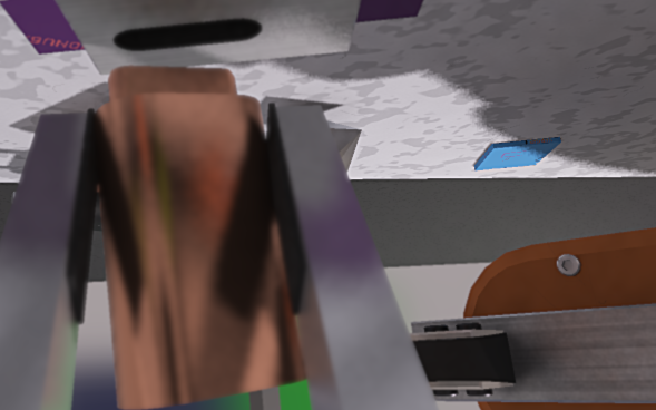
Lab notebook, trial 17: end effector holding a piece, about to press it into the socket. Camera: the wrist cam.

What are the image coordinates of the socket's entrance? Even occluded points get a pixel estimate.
(187, 35)
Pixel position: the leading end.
(172, 72)
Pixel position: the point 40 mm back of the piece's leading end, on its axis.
(205, 326)
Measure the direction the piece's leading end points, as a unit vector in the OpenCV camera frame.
[-0.13, -0.94, 0.32]
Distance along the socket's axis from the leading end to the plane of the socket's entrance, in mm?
6 mm
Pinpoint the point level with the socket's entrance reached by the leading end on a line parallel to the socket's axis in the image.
(171, 39)
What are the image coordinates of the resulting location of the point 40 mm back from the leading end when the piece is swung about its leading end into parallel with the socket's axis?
(184, 328)
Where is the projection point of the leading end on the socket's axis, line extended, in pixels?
(189, 69)
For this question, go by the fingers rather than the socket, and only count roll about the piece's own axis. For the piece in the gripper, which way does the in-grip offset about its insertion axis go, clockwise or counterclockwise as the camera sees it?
clockwise
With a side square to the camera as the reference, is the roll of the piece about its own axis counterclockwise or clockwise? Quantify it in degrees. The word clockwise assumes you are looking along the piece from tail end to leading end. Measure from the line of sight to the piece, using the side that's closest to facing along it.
Clockwise, 23 degrees
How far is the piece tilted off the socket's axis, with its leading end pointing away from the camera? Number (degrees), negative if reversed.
-3
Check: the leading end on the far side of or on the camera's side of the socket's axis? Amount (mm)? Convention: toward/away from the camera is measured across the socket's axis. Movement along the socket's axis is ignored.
Far side, 1 mm
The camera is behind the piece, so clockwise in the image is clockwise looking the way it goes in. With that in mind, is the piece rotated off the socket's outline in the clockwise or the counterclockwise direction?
It's rotated off in the clockwise direction.
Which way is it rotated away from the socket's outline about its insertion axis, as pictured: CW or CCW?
CW
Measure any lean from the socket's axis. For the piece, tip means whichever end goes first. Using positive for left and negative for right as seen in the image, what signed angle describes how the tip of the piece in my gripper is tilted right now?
4°
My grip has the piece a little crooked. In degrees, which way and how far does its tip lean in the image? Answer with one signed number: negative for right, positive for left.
4°
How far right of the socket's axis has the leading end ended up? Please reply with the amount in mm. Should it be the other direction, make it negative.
-3
